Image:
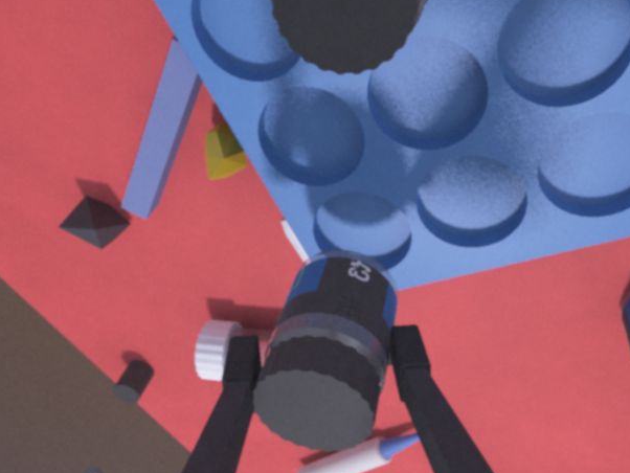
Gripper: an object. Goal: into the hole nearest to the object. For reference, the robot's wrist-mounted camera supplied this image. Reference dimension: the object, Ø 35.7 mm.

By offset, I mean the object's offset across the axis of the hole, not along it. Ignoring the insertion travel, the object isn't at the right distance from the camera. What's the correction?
Bring it closer to the camera.
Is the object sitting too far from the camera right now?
Yes
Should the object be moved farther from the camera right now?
No
